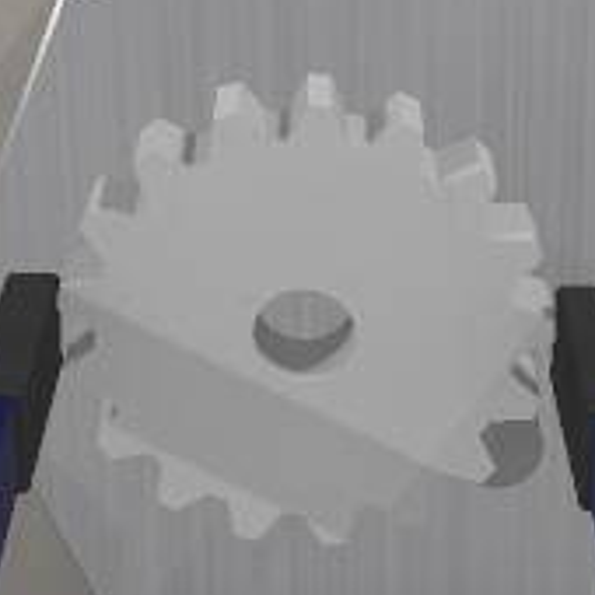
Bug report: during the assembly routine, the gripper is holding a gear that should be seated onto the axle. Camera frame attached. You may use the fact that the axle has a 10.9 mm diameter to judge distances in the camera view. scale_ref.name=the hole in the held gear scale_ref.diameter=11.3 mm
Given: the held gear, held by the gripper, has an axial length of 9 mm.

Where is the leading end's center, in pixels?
[304, 295]

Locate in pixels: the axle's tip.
[497, 448]

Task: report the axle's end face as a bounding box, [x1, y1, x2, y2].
[451, 408, 543, 487]

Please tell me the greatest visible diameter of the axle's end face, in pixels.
92 px

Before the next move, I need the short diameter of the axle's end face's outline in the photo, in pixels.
79 px

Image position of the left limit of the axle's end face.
[451, 450]

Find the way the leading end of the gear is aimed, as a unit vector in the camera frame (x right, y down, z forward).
[0.05, -0.33, 0.94]

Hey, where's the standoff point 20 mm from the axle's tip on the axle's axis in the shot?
[514, 551]

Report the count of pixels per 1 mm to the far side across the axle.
7.4

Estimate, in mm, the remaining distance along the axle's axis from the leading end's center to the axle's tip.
1.9 mm

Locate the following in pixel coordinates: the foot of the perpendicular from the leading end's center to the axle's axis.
[498, 457]

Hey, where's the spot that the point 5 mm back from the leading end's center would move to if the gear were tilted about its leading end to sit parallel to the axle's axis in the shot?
[304, 317]

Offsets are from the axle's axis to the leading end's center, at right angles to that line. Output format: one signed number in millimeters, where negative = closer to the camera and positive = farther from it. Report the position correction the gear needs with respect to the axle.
22.8

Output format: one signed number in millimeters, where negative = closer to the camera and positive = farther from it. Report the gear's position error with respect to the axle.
-22.8

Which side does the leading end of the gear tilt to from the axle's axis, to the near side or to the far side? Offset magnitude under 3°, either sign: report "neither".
neither

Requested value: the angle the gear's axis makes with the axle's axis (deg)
1°
